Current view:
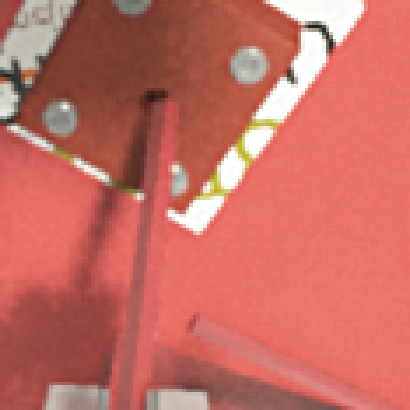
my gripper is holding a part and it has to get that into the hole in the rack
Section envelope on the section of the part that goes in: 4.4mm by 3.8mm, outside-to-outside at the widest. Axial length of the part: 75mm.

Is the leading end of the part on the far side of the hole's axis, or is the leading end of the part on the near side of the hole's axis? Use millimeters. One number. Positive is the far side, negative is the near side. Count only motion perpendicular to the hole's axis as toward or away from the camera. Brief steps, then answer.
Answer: Leading end at [166, 108], hole at [155, 102]
Gap along the axis ≈ 7.0 mm
Pushed straight in, it lands at [169, 85]
Its miss has a component of 19.2 px to the near side
Scale that way ≈ 6.37 px/mm
Offset = 19.2 / 6.37 = 3.0 mm
=> -3.0

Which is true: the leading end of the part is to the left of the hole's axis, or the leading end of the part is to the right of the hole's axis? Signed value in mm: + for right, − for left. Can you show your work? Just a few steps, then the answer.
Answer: Leading end at [166, 108], hole at [155, 102]
Gap along the axis ≈ 7.0 mm
Pushed straight in, it lands at [169, 85]
Its miss has a component of 11.7 px right
Scale that way ≈ 6.84 px/mm
Offset = 11.7 / 6.84 = 1.7 mm
=> 1.7

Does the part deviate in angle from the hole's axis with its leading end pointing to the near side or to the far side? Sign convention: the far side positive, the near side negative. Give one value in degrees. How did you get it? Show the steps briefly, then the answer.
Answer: If it were straight, the part would be seen about 27° from end-on
It's seen about 45° from end-on
Its back end leans 45 - 27 = 18° to the far side, so its leading end points to the near side
=> -18
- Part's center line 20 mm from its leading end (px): [153, 218]
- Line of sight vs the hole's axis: 27°
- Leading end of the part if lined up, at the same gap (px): [151, 125]
